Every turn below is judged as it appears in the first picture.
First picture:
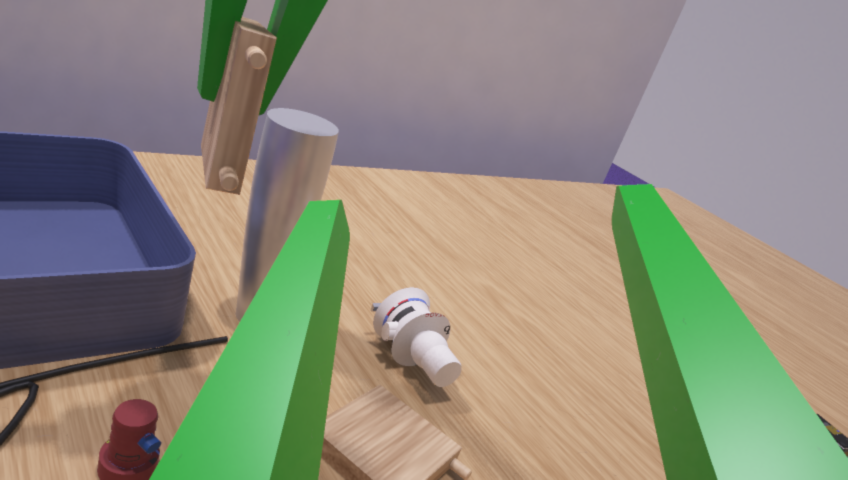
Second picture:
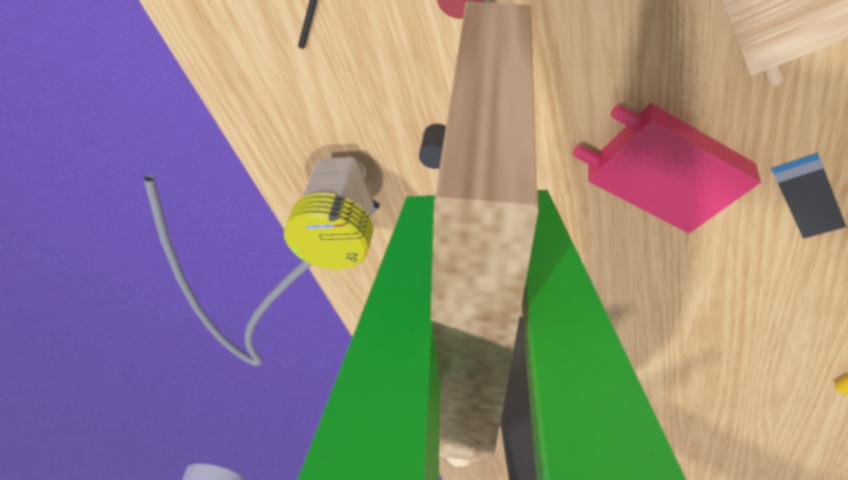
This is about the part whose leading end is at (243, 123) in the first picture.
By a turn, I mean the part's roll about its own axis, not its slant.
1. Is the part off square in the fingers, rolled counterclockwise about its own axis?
Yes
